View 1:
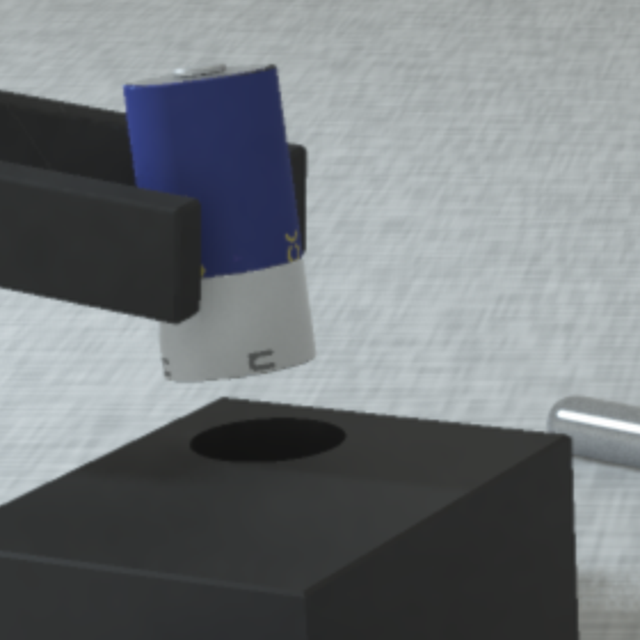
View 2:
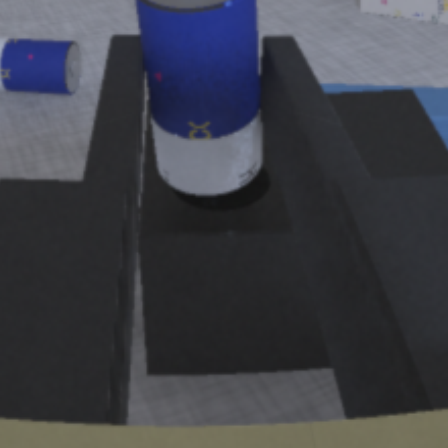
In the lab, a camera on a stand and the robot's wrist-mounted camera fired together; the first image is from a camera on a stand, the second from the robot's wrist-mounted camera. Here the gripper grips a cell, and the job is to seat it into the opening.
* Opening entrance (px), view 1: [267, 439]
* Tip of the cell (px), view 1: [240, 367]
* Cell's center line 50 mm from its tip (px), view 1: [199, 74]
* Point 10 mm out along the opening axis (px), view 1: [264, 382]
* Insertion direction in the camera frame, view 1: [0.03, 0.97, 0.23]
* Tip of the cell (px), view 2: [209, 159]
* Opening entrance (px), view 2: [220, 180]
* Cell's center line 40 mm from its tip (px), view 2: [198, 21]
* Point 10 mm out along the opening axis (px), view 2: [220, 148]
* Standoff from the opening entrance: 11 mm
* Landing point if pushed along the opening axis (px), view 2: [209, 195]
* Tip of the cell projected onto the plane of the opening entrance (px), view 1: [244, 431]
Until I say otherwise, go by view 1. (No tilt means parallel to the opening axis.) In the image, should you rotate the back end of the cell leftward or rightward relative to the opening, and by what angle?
Rightward, 5°
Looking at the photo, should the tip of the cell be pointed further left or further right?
It should be pointed further left.
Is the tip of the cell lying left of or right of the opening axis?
Left
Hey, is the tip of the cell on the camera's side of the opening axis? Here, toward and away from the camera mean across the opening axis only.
No
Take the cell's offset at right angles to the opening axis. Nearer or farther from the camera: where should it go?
nearer
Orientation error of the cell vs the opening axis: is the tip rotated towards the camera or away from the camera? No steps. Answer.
Towards
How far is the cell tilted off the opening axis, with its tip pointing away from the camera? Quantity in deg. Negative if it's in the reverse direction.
-7
